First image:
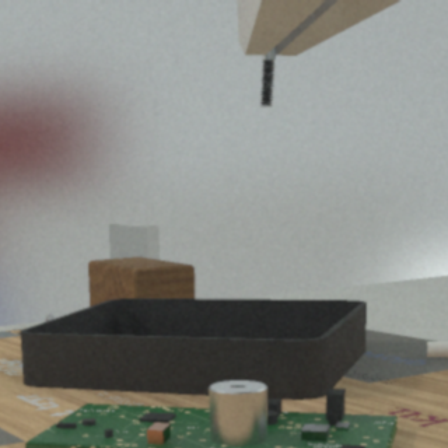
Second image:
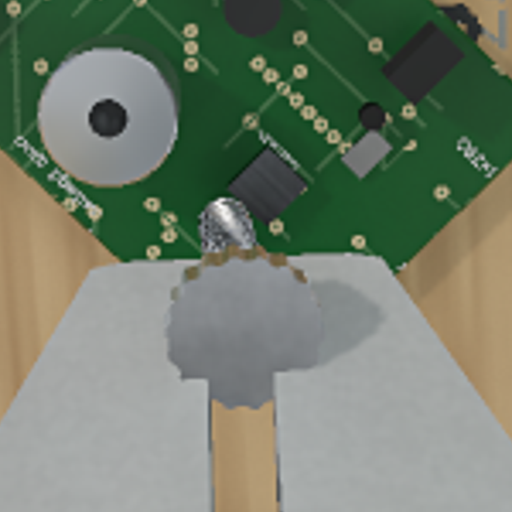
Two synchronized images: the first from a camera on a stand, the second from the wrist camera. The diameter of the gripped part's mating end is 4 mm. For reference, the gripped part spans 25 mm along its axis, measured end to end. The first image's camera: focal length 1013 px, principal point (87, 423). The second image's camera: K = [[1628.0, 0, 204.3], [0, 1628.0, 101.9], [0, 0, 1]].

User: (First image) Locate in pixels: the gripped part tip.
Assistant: (266, 106)
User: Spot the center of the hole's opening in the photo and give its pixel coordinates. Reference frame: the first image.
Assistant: (237, 386)
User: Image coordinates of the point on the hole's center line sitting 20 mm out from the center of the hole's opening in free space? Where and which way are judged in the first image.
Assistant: (237, 321)
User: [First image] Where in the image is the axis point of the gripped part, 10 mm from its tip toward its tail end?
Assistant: (268, 71)
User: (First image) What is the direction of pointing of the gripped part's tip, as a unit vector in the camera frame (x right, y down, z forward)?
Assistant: [-0.01, 0.97, 0.25]
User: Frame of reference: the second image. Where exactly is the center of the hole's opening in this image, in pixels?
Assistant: (108, 118)
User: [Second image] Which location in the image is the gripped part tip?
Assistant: (224, 223)
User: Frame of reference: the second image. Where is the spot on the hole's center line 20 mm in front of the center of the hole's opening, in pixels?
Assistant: (96, 148)
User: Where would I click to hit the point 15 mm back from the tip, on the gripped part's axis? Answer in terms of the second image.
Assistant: (235, 283)
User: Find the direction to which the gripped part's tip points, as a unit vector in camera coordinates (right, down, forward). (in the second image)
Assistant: [-0.04, -0.19, 0.98]
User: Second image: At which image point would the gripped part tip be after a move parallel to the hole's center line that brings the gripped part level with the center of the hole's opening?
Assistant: (222, 71)
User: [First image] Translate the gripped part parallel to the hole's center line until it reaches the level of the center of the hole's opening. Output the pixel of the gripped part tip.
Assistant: (266, 377)
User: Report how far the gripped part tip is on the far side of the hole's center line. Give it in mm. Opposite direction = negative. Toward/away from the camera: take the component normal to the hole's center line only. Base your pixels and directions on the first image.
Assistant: 13
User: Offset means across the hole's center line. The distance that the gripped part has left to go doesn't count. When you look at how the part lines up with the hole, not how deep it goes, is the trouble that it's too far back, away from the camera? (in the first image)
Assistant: Yes
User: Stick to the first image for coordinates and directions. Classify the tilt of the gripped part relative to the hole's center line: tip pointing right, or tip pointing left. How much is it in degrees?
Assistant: 3 deg left
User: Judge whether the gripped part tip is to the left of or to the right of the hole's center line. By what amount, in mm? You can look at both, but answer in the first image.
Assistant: 9 mm right
